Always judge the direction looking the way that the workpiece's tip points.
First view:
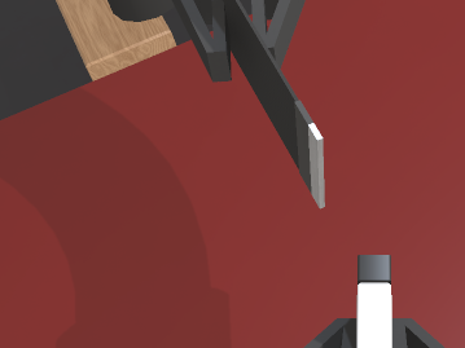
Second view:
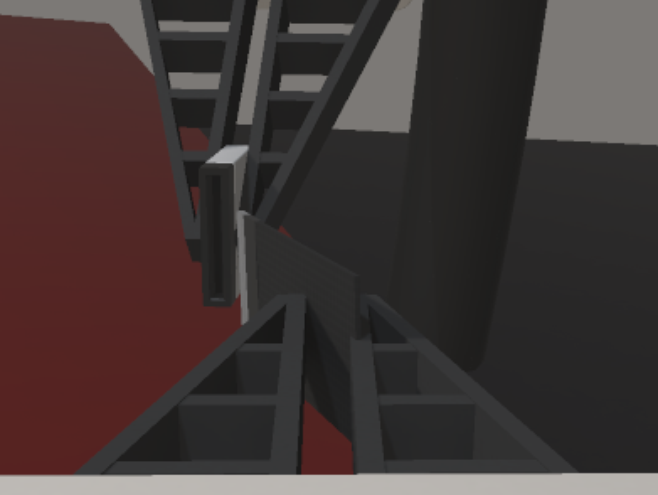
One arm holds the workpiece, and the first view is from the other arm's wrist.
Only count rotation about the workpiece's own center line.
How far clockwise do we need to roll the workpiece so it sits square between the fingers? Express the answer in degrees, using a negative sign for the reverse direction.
+2

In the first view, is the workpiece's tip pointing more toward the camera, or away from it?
toward
